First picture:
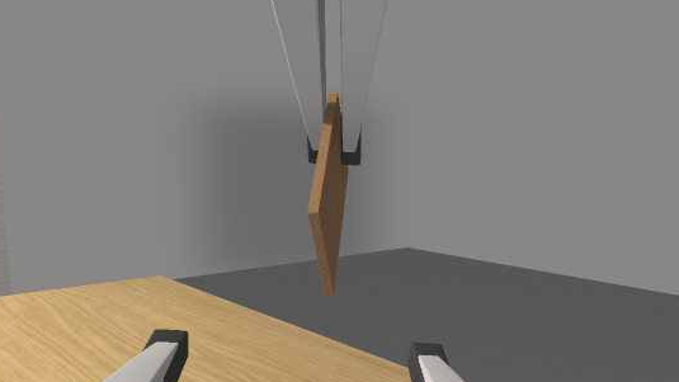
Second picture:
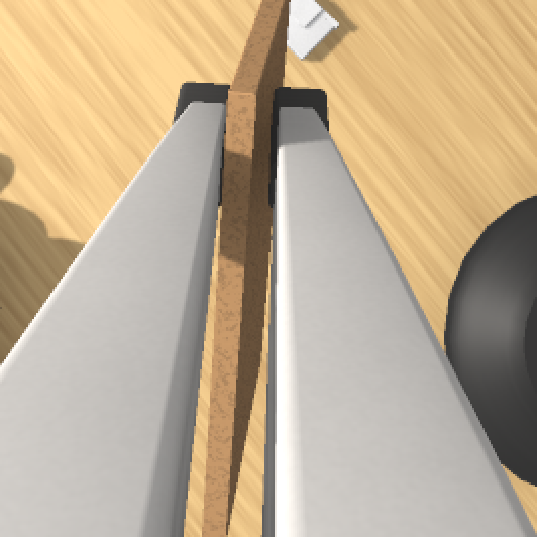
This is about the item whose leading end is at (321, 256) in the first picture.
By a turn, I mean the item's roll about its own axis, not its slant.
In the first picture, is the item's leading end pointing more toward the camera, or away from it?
toward

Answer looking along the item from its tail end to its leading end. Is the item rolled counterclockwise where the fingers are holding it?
no

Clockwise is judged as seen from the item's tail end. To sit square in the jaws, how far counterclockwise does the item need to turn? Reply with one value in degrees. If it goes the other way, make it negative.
6
